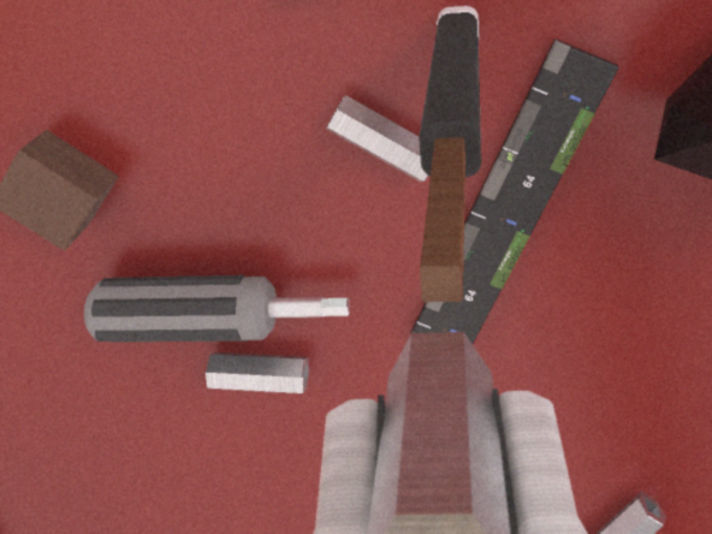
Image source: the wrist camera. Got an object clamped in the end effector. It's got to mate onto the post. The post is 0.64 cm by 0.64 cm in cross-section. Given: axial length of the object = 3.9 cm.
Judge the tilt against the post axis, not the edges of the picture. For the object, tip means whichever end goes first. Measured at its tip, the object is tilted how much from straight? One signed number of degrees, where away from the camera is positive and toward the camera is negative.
+9.8°

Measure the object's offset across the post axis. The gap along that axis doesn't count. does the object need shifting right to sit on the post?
no

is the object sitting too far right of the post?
yes

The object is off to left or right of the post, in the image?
Right

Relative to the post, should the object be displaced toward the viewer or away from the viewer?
Toward the viewer

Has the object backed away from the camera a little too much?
Yes

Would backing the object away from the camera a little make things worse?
Yes
